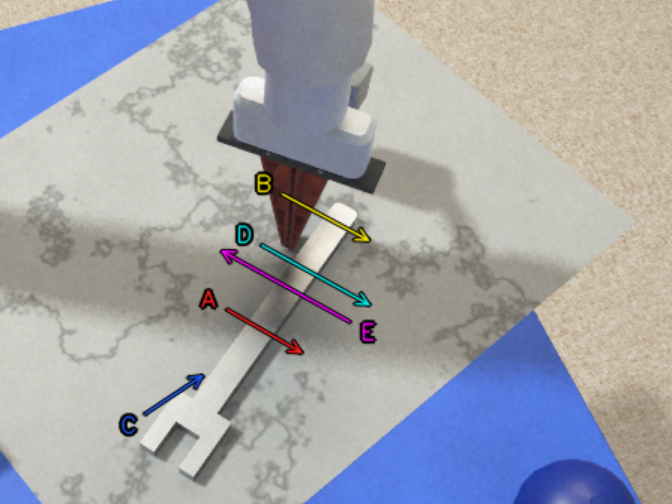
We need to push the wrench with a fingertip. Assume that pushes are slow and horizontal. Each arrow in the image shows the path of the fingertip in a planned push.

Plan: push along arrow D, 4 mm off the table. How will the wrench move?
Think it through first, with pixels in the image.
The push goes from (261, 245) to (368, 304).
In the image, it goes mostly right.
The center of mass is at (253, 340).
The push's line passes above the center of mass.
Pushing right, above the center of mass, turns it clockwise.
Answer: It slides, and turns clockwise by about 30° (seen from above).
